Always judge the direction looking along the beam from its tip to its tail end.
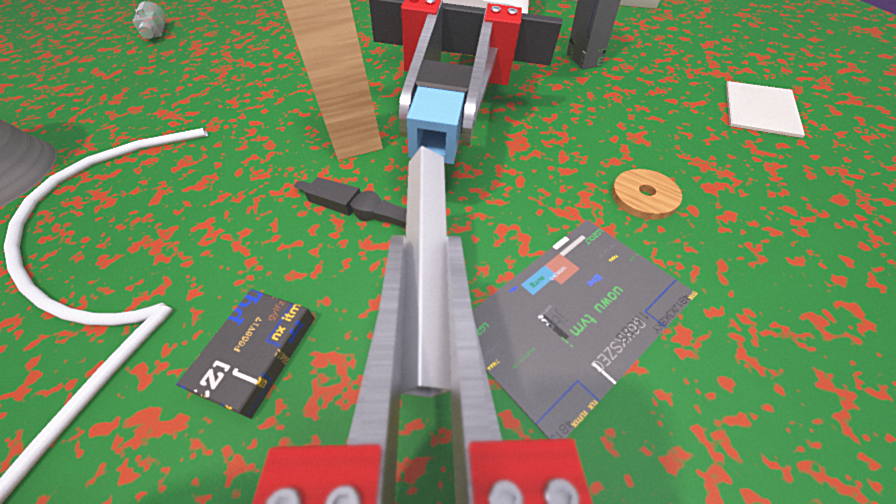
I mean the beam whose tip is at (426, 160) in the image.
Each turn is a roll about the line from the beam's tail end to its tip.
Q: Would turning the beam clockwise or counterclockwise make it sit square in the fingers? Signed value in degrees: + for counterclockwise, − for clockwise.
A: -32
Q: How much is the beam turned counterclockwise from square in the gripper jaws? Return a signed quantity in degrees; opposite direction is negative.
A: +32
